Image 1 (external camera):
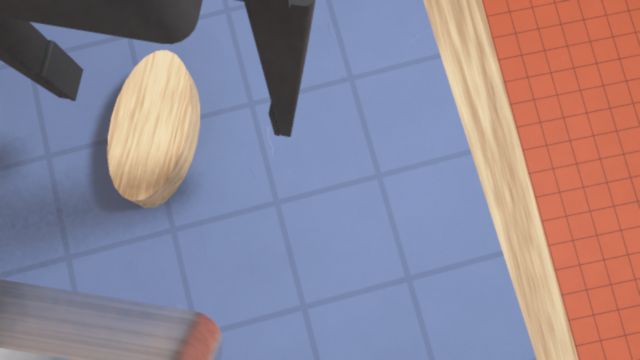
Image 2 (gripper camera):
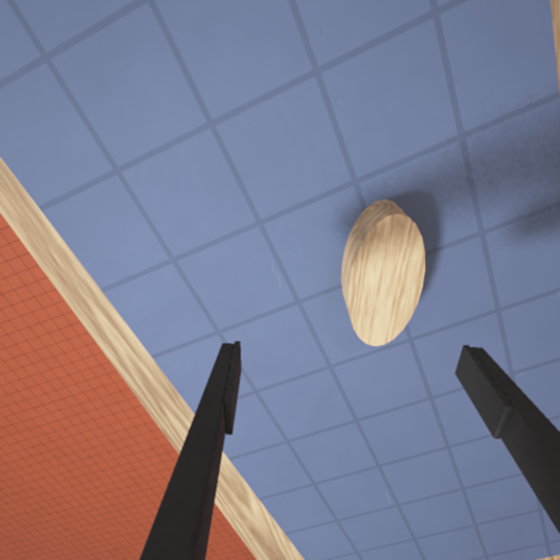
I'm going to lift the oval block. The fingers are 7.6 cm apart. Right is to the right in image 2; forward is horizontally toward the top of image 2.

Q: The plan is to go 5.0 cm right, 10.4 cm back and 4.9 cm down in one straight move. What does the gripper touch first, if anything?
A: Nothing
